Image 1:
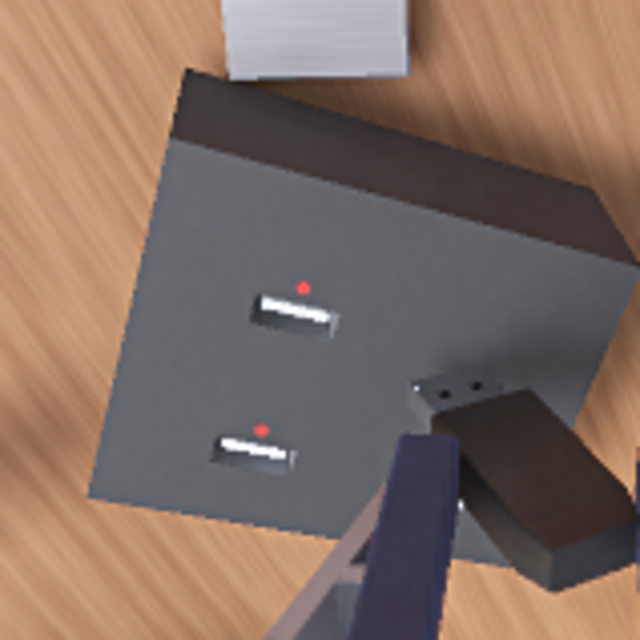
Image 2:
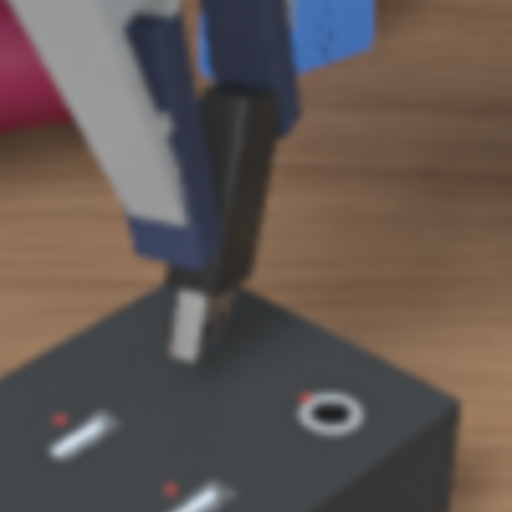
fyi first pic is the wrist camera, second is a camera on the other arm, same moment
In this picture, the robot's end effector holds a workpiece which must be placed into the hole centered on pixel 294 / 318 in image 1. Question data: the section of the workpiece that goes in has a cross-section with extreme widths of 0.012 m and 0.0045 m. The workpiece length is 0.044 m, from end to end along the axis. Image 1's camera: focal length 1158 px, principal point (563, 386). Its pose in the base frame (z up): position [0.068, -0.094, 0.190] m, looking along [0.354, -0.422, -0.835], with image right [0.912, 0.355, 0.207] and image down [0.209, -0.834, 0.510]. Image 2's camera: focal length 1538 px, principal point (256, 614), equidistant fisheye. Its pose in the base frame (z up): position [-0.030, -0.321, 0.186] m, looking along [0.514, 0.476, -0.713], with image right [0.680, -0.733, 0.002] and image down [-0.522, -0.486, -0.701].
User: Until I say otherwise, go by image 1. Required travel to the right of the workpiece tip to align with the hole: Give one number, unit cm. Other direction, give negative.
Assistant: -2.07

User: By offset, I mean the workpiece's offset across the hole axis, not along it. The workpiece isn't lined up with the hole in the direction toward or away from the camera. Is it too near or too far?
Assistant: Too far

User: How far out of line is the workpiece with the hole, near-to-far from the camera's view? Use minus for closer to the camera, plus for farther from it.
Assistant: +11.6 mm

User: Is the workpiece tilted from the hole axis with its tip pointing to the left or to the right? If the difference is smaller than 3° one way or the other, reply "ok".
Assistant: Left

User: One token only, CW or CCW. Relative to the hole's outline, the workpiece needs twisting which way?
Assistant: CW

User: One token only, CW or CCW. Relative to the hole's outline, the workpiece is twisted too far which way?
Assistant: CCW

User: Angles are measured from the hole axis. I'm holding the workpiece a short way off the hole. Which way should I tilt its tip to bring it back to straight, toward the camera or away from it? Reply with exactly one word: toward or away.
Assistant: away

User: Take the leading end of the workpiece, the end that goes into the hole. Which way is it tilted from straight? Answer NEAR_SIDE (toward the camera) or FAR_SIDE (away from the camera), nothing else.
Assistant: NEAR_SIDE
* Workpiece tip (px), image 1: (444, 384)
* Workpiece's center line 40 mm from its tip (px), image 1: (580, 538)
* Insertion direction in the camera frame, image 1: [-0.21, -0.51, 0.83]
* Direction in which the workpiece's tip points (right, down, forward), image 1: [-0.51, -0.50, 0.71]
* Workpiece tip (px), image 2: (197, 350)
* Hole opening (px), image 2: (82, 435)
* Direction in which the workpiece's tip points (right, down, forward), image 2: [-0.17, 0.86, 0.48]
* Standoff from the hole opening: 0.53 cm
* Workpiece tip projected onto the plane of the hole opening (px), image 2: (198, 376)
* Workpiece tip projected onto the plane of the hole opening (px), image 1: (440, 366)

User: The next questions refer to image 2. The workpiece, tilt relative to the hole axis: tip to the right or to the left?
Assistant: Left

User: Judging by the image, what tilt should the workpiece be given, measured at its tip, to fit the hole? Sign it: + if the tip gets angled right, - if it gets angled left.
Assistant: 11°
